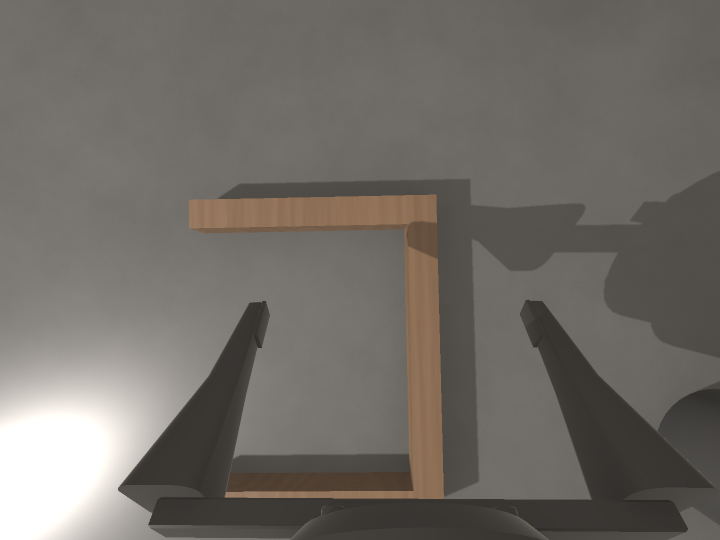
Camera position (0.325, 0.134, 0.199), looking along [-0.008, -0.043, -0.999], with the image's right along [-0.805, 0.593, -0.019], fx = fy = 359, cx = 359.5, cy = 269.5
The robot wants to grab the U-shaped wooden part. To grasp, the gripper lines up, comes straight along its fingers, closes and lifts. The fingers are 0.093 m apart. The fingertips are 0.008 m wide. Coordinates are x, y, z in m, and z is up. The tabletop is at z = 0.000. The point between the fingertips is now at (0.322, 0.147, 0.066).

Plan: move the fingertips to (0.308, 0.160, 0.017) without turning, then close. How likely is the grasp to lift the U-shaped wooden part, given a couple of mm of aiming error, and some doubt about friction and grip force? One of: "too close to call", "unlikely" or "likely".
likely

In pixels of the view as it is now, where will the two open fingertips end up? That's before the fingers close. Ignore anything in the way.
(332, 305) and (518, 304)

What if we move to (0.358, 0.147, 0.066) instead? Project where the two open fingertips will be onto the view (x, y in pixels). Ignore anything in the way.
(190, 364) and (444, 364)

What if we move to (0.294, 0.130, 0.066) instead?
(303, 226) and (555, 224)

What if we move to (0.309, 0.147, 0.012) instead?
(317, 285) and (497, 284)

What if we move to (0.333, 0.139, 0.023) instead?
(265, 303) and (456, 302)

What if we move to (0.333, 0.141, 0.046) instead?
(253, 309) and (473, 308)

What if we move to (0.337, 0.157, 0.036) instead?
(272, 341) and (480, 340)

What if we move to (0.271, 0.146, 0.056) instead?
(377, 227) and (612, 225)

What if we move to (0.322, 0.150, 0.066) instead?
(273, 313) and (527, 312)
